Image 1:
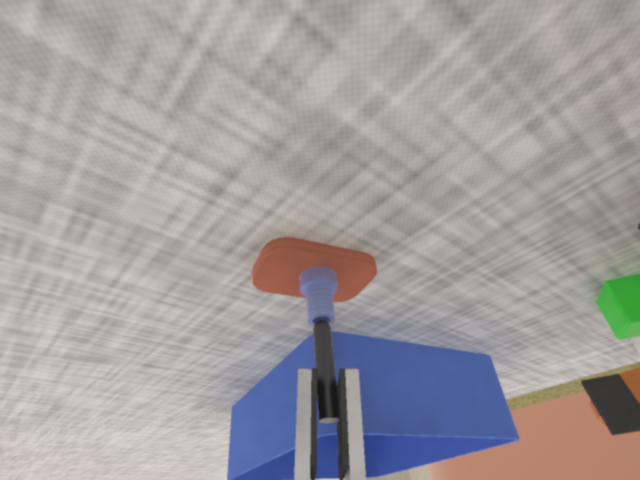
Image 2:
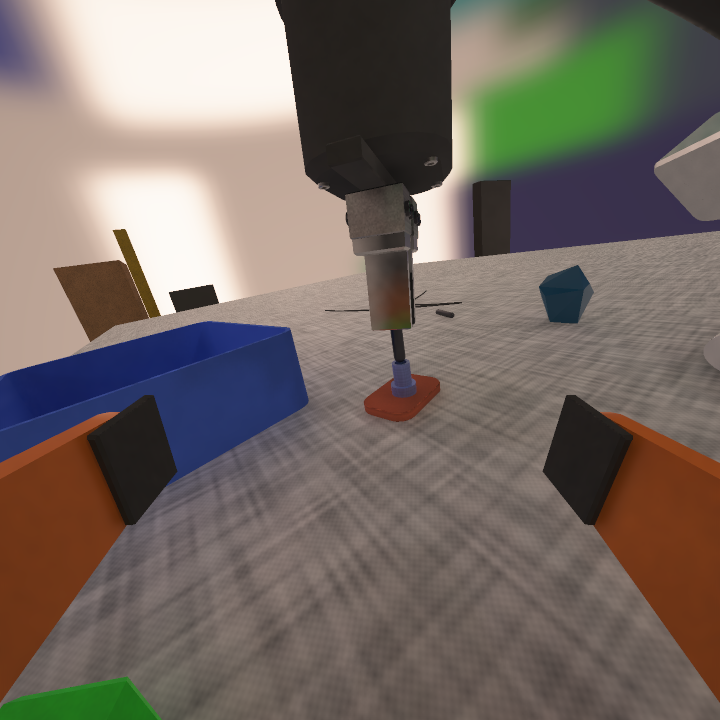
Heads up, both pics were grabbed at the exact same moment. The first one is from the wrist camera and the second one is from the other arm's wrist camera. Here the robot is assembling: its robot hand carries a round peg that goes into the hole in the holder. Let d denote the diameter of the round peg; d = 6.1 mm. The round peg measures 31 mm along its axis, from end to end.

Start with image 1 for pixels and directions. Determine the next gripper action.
It's lined up and straight, so push it straight in.
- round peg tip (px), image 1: [321, 321]
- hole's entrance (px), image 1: [321, 320]
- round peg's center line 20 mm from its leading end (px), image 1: [326, 381]
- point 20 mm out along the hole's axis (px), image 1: [326, 380]
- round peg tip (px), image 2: [400, 361]
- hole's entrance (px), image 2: [400, 362]
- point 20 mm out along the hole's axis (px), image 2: [395, 325]
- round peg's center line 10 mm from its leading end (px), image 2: [398, 343]
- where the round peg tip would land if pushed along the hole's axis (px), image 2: [400, 362]
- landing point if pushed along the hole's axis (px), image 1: [321, 320]
